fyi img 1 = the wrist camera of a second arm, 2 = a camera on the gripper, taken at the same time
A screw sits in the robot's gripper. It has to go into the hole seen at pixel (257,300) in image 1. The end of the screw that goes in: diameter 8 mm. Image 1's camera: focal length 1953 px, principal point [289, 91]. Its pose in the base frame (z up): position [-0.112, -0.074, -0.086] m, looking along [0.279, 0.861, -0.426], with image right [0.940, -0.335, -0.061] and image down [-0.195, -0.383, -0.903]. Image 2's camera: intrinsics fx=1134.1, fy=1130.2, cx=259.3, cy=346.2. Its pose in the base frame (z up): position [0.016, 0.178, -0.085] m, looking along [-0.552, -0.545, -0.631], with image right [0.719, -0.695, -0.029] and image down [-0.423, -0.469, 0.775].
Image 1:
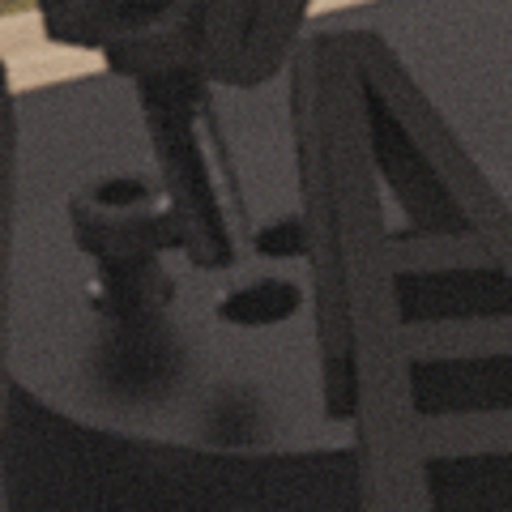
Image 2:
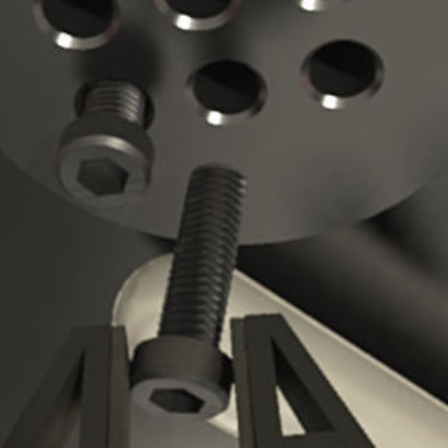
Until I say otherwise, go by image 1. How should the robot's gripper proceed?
Swing the screw's rear end 9.8 degrees right and 5.5 degrees away from the camera, pivoting on its leading end. Move the screw 3.6 mm right and 5.4 mm away from the camera. Then slide it straight in.
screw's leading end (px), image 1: [222, 250]
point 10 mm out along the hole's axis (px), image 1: [251, 226]
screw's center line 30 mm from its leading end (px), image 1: [153, 24]
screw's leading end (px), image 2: [219, 180]
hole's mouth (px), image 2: [226, 92]
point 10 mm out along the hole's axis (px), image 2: [222, 141]
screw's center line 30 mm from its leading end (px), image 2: [180, 380]
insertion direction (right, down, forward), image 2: [0.03, -0.78, 0.63]
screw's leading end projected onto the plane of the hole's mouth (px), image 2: [223, 130]
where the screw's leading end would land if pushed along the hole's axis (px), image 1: [228, 327]
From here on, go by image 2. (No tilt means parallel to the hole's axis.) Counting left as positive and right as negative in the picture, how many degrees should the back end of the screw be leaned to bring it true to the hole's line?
-5.3°
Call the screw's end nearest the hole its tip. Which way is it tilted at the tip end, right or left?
right
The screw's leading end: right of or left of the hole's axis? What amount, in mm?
0.0 mm
